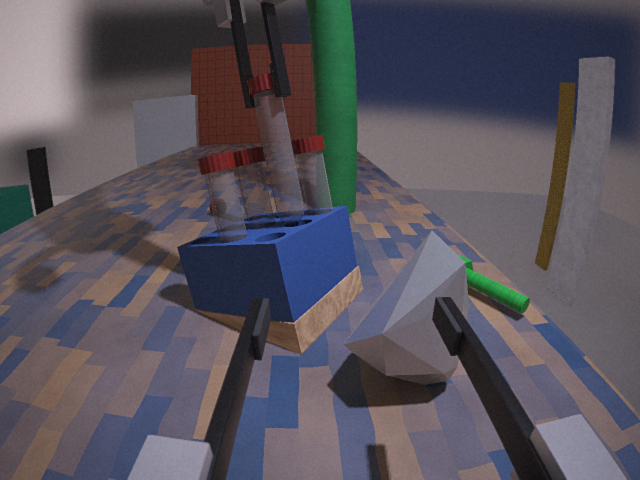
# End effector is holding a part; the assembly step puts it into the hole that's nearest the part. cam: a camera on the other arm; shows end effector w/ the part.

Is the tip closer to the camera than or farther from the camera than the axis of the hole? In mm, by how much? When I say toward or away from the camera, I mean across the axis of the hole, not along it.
Hard to tell from this view: somewhere between 3.0 mm closer and 14.0 mm farther. A closer look or another angle would help.

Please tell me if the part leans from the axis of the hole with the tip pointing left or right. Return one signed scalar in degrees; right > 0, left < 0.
0.2
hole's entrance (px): (298, 223)
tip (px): (293, 223)
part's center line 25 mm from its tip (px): (286, 191)
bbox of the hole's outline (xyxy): [284, 219, 312, 227]
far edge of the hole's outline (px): (297, 220)
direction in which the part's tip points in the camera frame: [0.19, 0.95, 0.24]

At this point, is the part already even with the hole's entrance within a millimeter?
yes
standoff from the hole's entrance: 0.2 mm
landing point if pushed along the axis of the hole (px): (293, 223)
